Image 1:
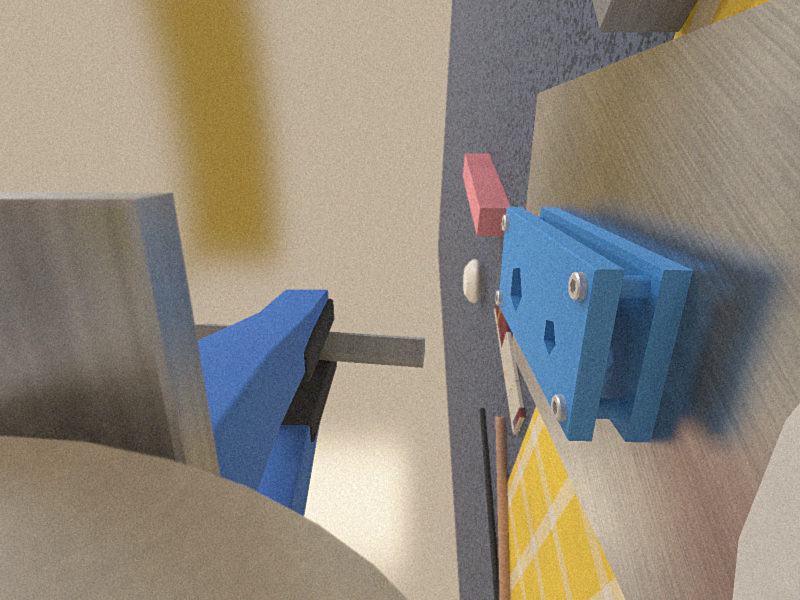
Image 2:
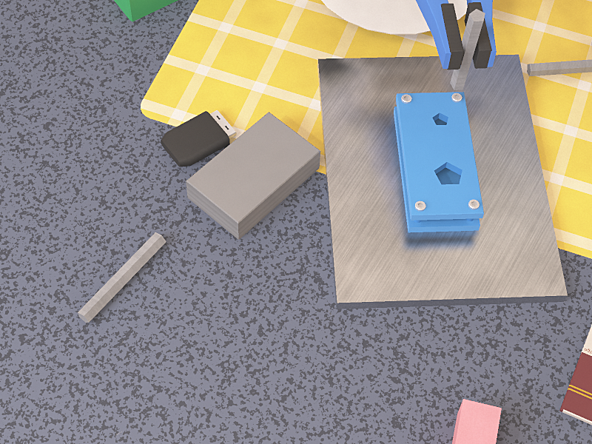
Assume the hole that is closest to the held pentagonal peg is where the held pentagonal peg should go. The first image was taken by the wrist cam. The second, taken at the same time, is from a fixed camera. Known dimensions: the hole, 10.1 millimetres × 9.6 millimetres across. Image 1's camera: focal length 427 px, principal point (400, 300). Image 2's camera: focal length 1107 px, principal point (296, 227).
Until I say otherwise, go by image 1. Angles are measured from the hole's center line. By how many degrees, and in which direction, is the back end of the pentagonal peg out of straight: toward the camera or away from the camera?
6°, away from the camera
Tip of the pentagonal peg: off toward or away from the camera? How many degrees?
Toward, 6°
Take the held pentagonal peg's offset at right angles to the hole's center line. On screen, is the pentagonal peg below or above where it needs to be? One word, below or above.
below
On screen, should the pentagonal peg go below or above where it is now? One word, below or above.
above
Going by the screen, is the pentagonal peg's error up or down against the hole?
The error is down on the screen.
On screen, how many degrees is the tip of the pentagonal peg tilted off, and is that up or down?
3°, down
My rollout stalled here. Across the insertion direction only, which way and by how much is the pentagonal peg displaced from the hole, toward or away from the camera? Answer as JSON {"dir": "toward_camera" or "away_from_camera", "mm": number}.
{"dir": "away_from_camera", "mm": 3}
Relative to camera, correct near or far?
Near
